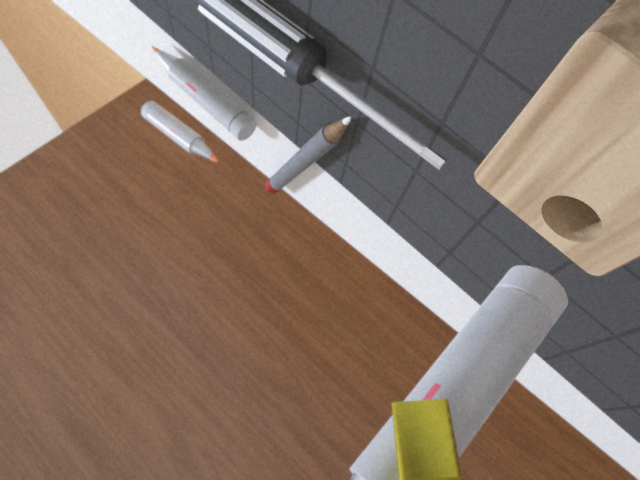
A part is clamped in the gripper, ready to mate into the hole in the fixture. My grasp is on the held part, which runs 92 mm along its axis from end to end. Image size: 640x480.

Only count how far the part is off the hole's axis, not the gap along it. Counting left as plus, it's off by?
-4.0 mm
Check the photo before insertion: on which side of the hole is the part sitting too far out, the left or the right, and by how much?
The right, 4.0 mm
